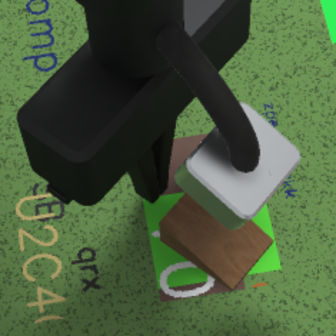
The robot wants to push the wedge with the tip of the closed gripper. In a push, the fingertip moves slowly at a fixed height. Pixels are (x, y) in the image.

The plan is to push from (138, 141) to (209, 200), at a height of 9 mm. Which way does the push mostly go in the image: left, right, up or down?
right

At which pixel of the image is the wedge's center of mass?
(207, 229)

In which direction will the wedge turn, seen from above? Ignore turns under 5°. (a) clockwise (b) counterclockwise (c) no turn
a
